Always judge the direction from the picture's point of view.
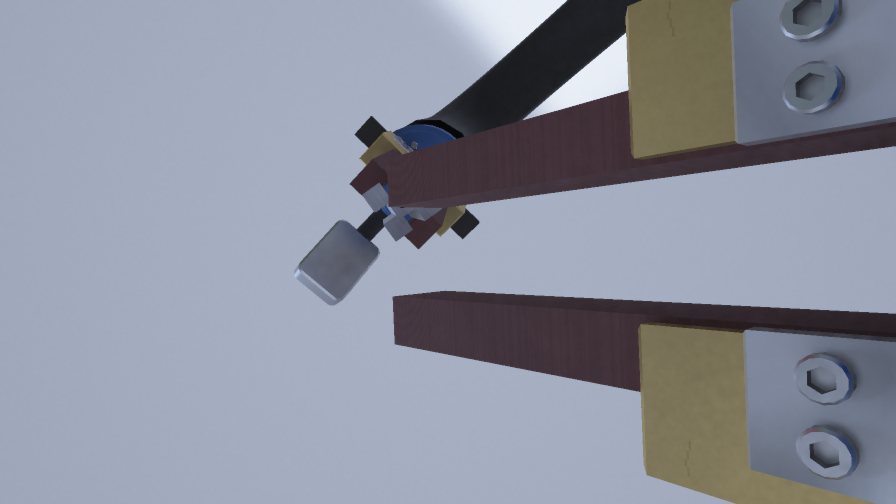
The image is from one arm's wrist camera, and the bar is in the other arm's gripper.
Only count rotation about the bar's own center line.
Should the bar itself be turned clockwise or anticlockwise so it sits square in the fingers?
anticlockwise

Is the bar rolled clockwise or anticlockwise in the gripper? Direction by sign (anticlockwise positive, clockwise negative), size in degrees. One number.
-11
